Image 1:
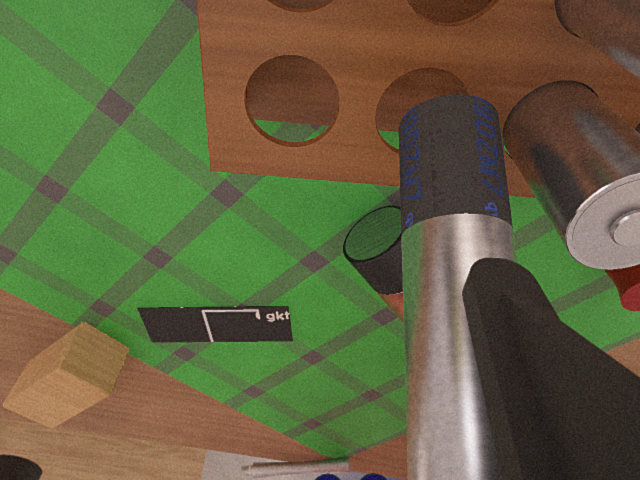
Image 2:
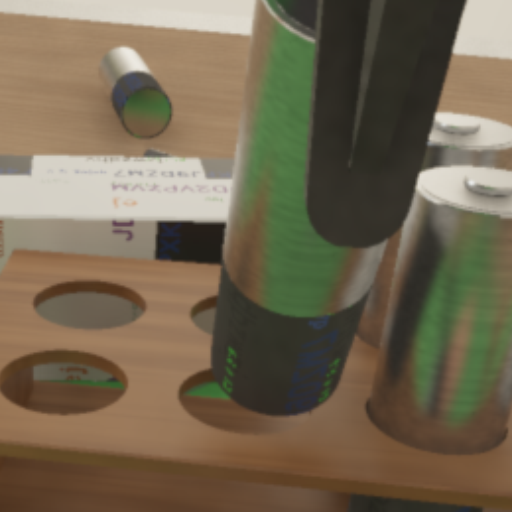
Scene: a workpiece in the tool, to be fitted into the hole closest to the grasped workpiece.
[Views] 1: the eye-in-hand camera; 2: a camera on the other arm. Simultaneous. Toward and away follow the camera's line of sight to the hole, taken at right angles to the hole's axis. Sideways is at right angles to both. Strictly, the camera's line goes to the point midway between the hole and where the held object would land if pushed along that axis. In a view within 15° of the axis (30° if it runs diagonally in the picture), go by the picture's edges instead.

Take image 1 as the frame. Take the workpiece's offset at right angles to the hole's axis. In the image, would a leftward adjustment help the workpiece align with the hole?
Yes

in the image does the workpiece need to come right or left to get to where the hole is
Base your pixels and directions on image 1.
left

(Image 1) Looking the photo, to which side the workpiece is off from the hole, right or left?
Right

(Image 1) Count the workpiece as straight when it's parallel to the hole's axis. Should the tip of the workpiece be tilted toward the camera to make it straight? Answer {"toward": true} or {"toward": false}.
{"toward": false}

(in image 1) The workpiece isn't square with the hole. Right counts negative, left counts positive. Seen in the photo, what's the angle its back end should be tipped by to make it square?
-14°

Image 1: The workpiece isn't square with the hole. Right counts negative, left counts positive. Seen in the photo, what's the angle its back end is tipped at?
14°
